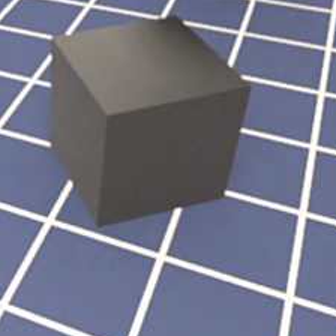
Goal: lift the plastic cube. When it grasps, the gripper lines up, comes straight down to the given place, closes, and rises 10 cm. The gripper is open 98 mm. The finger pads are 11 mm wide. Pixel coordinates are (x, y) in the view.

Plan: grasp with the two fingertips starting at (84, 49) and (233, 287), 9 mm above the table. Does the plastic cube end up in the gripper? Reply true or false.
true
